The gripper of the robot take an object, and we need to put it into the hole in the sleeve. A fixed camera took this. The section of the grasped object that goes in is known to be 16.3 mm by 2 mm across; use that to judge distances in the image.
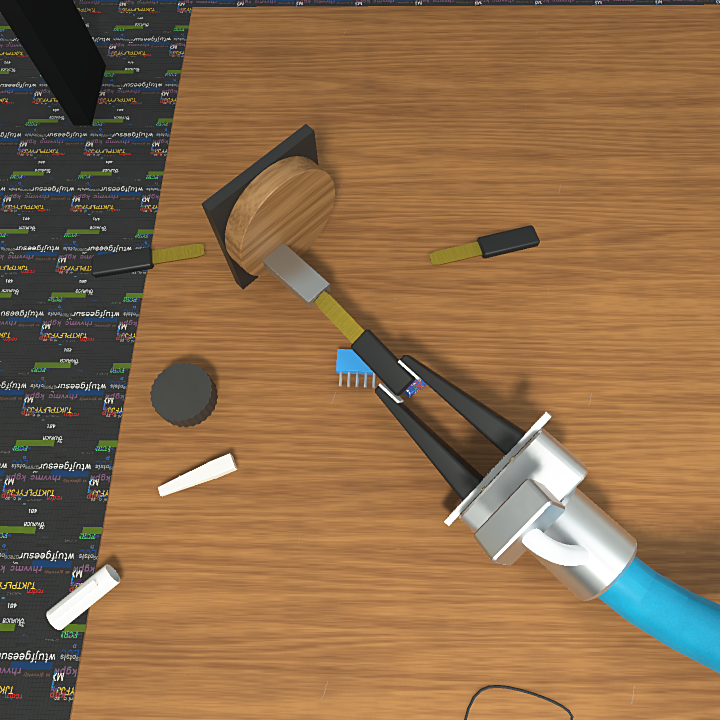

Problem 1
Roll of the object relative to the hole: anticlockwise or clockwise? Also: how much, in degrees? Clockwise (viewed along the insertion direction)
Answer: Anticlockwise, 30.4°
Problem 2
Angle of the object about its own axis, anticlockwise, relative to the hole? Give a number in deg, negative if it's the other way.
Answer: 30.4
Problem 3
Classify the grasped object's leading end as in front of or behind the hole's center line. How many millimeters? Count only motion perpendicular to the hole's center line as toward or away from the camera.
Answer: Can't tell exactly from this view: probably between 8.0 mm in front and 3.0 mm behind. A closer look or another angle would help.
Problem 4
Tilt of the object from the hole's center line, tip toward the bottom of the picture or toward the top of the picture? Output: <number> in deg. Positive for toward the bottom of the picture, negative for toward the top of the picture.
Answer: -4.1
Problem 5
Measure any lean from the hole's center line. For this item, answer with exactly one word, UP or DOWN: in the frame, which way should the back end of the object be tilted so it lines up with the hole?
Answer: UP
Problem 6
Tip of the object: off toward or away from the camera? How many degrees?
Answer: Toward, 3.8°
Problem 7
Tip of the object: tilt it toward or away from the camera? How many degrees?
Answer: Away, 3.8°
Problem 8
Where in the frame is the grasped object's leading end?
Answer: [319, 296]
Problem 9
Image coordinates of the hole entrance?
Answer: [319, 296]
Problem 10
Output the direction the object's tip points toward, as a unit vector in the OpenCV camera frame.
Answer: [-0.67, -0.71, 0.20]
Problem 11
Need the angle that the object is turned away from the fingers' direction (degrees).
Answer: 5.6°
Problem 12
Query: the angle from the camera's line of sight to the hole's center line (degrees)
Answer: 67.2°
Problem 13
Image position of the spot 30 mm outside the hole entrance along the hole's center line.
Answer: [342, 316]
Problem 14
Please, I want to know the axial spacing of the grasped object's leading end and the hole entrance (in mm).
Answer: 1.6 mm
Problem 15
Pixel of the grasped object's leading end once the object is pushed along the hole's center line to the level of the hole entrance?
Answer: [318, 295]
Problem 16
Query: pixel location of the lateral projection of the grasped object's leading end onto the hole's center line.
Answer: [320, 297]
